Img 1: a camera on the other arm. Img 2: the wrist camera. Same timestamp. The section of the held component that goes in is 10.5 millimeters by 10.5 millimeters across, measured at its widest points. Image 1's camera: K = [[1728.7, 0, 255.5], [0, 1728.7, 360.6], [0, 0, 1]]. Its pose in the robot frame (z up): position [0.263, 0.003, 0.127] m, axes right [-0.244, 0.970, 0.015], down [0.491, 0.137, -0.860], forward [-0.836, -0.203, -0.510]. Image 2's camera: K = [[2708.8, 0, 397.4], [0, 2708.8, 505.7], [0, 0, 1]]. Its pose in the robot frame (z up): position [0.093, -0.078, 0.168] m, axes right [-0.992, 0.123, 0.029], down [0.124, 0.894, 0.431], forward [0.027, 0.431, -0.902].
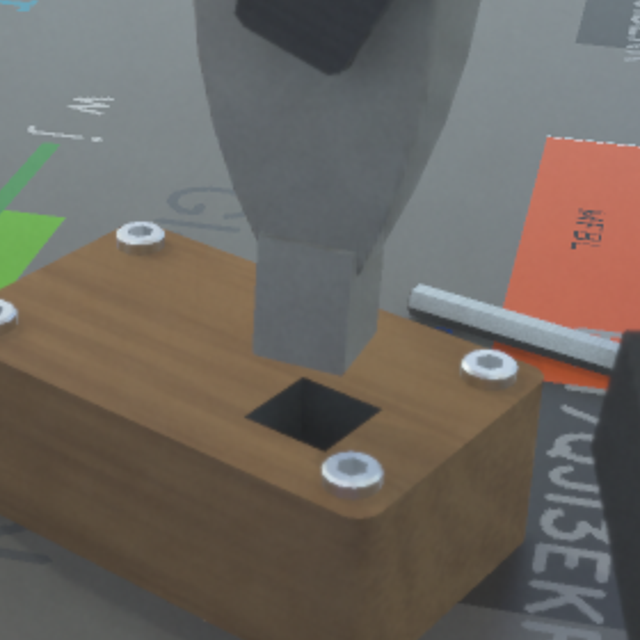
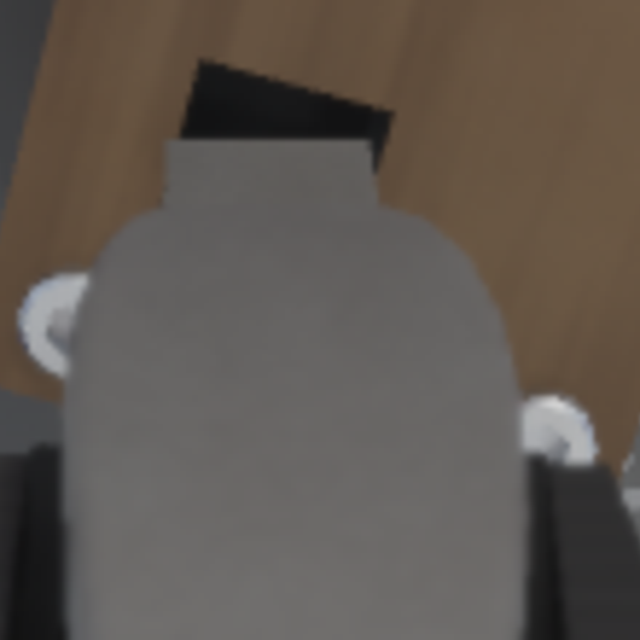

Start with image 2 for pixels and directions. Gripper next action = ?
Twist the held component 15° clockwise, as seen from its tail end. Then guide it straight in.
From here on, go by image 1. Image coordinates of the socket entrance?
x=313, y=413
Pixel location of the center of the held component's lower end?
x=315, y=345
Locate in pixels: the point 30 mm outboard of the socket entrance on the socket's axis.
x=322, y=168
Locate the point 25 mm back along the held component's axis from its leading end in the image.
x=329, y=132
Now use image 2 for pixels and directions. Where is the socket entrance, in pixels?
x=271, y=178
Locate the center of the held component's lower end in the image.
x=267, y=230
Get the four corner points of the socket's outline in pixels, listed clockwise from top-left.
x=199, y=58, x=395, y=112, x=340, y=294, x=149, y=243
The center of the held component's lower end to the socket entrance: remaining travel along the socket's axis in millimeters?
9 mm
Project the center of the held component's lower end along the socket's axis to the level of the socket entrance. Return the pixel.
x=269, y=177
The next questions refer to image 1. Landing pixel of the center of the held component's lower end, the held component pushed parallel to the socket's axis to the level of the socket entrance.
x=312, y=413
